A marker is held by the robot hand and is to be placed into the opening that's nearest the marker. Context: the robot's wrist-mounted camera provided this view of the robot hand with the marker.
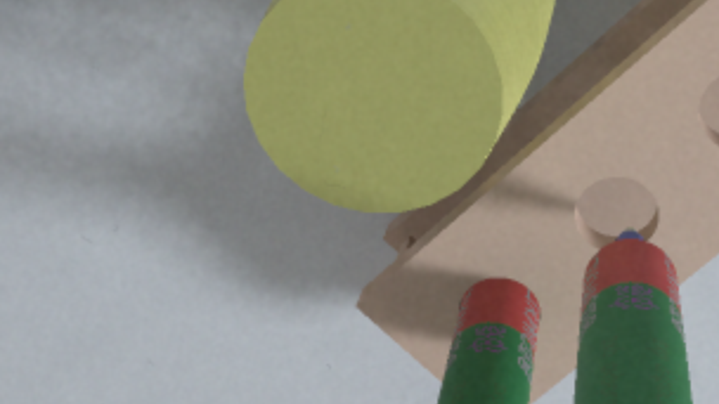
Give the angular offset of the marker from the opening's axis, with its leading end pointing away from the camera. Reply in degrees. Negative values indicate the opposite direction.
7
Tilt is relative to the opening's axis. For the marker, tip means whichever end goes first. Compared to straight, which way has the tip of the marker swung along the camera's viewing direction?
Away from the camera
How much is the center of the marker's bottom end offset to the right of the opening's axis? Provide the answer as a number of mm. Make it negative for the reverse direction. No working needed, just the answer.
2.2
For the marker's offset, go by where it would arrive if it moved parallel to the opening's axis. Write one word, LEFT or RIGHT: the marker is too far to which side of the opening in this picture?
RIGHT
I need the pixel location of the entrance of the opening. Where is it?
x=617, y=215
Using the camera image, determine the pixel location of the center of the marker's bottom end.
x=629, y=230
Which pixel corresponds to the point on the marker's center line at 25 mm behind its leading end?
x=630, y=279
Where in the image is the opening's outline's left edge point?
x=574, y=215
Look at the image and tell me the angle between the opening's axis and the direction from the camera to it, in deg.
25
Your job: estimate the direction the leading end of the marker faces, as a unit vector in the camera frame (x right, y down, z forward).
[-0.01, -0.25, 0.97]
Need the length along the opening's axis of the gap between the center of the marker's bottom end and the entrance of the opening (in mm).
5.5
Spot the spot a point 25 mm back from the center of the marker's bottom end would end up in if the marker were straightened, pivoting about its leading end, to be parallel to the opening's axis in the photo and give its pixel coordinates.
x=630, y=297
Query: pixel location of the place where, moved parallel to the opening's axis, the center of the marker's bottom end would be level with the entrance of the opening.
x=629, y=217
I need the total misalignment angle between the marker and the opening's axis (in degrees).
7
